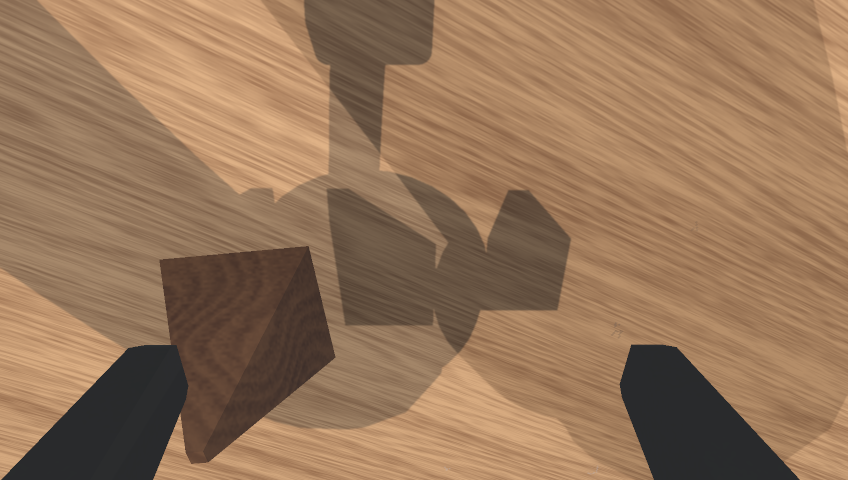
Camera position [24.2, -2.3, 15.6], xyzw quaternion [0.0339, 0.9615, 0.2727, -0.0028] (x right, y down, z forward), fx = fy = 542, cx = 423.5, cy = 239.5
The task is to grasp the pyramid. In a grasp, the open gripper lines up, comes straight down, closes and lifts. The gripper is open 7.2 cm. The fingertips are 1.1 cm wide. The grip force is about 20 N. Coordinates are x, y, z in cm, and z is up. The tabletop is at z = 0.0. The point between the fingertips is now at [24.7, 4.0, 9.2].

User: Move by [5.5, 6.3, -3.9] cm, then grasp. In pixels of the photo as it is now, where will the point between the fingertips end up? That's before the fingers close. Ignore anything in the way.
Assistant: [233, 440]

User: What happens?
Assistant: It's held firmly, and lifts cleanly.

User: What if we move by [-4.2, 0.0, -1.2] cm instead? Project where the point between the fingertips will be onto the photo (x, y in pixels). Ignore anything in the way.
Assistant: [637, 303]

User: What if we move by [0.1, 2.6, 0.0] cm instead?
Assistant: [410, 466]
